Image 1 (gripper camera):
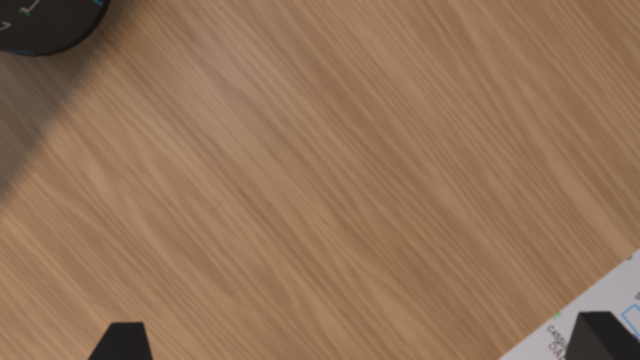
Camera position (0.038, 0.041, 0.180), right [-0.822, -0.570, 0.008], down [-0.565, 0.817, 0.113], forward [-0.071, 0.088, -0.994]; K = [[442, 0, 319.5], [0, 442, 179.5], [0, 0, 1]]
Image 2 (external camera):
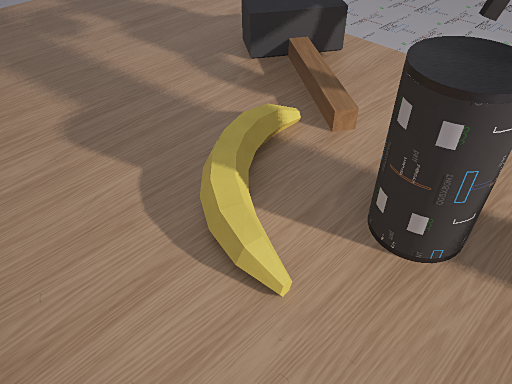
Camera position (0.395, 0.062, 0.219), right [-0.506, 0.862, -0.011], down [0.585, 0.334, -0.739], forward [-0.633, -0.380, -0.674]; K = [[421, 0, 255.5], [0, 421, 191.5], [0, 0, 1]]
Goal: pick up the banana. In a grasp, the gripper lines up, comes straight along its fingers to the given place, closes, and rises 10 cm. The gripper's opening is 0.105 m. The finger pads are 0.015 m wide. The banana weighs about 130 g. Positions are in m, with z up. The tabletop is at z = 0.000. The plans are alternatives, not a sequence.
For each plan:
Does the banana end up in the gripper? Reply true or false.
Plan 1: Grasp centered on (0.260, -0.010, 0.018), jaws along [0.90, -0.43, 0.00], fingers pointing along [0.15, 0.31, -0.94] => false
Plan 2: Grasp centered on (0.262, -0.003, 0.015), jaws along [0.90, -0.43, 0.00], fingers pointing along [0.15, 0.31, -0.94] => false
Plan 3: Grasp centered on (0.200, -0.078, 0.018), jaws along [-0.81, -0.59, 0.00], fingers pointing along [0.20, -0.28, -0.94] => false
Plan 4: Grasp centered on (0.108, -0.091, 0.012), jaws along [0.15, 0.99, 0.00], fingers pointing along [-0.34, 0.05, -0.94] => true
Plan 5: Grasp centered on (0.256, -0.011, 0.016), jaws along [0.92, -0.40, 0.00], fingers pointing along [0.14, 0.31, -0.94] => false
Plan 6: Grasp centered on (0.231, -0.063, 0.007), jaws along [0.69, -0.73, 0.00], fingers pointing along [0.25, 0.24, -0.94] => true
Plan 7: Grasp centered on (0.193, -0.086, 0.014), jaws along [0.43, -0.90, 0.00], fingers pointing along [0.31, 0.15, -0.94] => true
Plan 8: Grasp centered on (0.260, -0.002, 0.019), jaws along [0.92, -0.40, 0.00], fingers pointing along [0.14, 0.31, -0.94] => false
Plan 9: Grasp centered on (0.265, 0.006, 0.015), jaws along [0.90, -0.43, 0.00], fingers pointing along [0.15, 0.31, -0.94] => false
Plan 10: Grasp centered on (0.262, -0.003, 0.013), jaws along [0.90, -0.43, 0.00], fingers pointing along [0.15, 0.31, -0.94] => false
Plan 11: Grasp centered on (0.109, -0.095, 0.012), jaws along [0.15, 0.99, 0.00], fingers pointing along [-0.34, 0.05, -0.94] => true
